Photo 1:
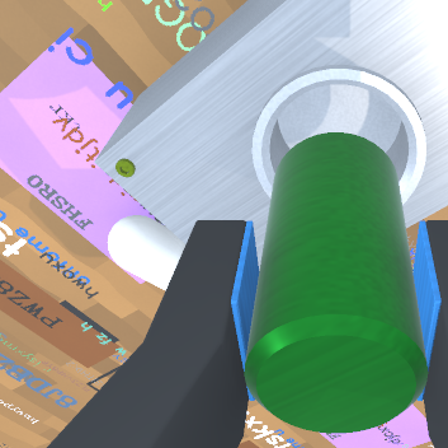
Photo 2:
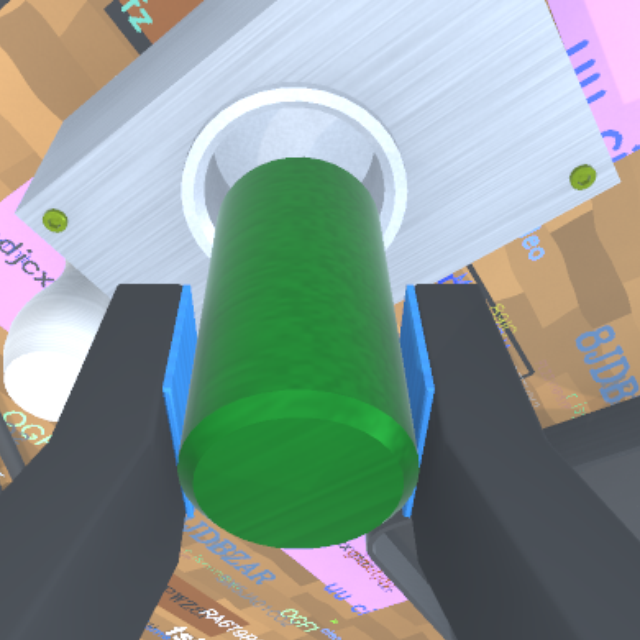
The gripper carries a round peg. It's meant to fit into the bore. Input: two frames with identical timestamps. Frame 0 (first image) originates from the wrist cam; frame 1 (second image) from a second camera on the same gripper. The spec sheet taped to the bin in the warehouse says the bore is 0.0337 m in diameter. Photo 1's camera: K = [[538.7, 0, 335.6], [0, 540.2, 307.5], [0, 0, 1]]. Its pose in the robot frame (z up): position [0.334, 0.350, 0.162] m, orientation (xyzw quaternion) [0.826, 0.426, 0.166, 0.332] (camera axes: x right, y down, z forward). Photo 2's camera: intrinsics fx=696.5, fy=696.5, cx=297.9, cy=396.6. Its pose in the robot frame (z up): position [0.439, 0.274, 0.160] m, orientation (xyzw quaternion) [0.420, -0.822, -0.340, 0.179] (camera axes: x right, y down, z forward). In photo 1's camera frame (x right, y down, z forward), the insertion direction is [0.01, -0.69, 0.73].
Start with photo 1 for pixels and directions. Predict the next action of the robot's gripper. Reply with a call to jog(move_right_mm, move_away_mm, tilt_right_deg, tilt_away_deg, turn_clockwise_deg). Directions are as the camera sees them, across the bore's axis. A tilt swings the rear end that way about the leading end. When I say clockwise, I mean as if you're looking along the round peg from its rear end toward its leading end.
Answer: jog(0.6, -1.1, 0, -1, 0)
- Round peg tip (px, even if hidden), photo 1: [336, 186]
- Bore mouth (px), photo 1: [339, 158]
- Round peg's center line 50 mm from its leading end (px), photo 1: [336, 354]
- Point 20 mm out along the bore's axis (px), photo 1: [338, 203]
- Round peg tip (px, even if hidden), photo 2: [298, 229]
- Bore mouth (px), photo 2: [294, 202]
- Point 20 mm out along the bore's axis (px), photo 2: [295, 264]
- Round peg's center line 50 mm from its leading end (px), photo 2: [298, 445]
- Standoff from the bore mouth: 11.1 mm
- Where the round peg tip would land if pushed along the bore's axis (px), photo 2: [297, 196]
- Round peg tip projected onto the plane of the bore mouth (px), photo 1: [336, 162]

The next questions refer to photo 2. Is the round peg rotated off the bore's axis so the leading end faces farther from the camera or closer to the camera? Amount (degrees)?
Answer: Farther, 1 deg
